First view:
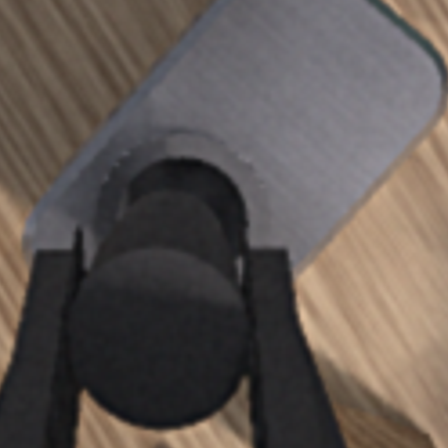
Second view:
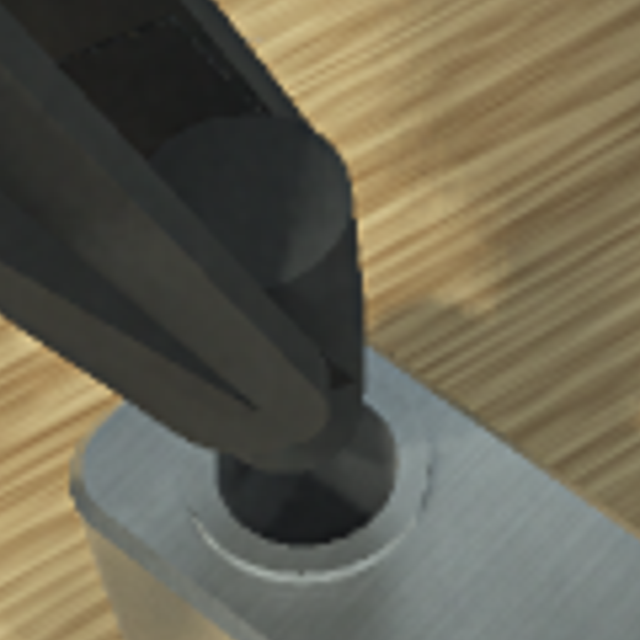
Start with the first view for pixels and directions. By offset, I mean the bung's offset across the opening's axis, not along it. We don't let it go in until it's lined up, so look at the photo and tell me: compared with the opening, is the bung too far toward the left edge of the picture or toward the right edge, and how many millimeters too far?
Toward the left edge, 2 mm
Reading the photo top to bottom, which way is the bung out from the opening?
Toward the bottom
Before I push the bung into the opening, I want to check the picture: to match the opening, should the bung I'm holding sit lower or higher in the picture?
higher
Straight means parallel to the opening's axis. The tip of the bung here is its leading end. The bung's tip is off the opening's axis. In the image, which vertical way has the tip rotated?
Up
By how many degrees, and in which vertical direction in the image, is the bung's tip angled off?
2° up
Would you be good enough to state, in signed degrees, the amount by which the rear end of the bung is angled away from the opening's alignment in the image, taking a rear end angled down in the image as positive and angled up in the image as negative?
+2°
